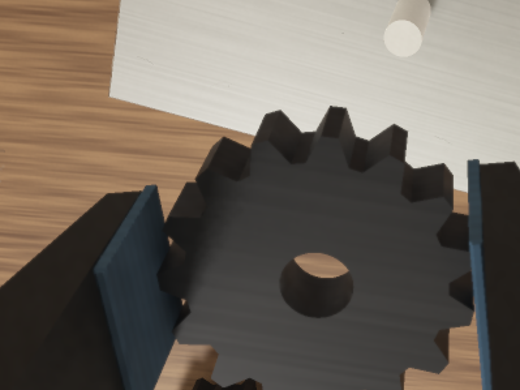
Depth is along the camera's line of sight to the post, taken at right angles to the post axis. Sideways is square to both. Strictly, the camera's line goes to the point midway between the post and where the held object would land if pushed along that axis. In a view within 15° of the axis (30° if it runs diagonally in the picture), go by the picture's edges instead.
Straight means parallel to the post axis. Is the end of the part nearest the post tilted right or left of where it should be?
left
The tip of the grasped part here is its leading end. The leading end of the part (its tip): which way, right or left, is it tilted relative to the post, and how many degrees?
Left, 3°
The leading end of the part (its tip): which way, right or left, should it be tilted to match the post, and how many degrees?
Right, 3°
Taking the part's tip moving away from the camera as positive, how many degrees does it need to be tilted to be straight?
-3°
